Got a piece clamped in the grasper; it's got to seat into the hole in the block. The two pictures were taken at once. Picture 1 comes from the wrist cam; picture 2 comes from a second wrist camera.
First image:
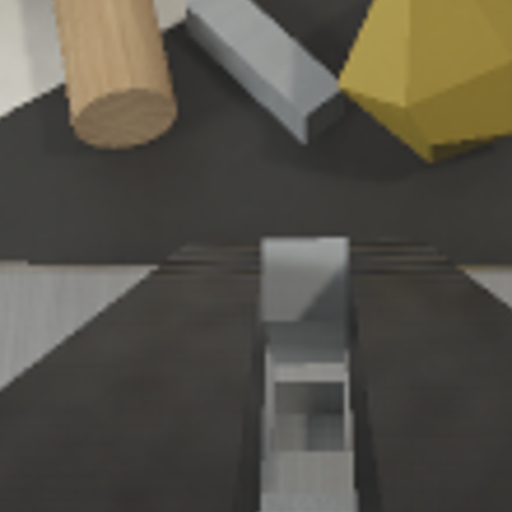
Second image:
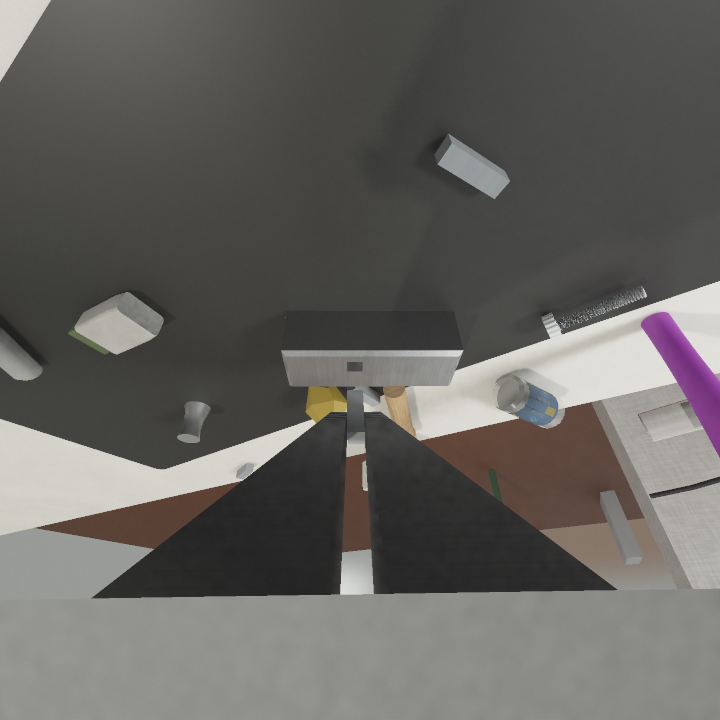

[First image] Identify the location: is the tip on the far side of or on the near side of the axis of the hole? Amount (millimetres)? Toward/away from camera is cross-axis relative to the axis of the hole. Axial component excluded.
3 mm to the far side
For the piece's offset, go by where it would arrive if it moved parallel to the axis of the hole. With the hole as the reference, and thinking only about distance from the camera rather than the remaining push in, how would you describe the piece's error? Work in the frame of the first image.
Further from the camera than the target
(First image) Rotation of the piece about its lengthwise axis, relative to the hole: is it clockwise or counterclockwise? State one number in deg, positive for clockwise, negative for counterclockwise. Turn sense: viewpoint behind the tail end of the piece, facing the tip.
-0.7
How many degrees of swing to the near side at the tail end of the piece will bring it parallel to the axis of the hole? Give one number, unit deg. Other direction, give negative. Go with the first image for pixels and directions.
-16.0
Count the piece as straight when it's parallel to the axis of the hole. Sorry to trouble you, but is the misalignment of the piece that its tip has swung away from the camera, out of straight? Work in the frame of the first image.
Yes
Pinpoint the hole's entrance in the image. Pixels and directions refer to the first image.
[309, 416]
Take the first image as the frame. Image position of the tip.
[308, 327]
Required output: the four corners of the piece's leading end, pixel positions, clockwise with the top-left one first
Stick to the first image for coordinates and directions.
[272, 292], [343, 291], [344, 363], [272, 364]
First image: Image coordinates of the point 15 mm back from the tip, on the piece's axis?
[306, 300]
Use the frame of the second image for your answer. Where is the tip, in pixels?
[355, 395]
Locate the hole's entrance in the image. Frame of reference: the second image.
[354, 366]
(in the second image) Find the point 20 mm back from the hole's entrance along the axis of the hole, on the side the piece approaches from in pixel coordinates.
[354, 403]
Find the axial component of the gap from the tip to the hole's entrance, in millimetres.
14
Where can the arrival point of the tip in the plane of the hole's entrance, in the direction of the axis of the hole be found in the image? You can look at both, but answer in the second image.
[355, 371]
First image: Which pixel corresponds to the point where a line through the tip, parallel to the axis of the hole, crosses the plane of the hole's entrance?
[308, 385]
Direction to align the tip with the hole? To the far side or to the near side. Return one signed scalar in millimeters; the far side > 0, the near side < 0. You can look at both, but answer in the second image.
-3
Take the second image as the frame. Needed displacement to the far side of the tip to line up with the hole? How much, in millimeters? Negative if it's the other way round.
-3
